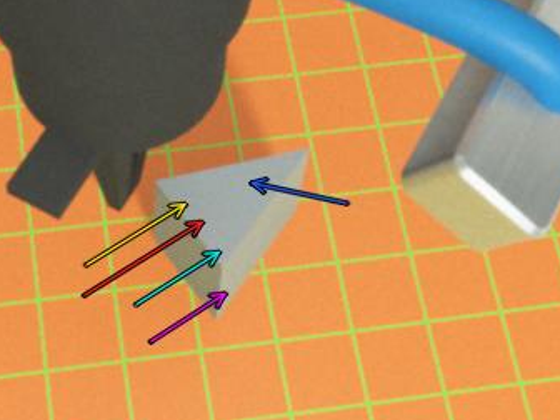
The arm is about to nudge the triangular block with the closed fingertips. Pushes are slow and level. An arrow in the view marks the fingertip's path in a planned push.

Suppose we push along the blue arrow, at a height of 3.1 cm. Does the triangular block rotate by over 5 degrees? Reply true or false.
true
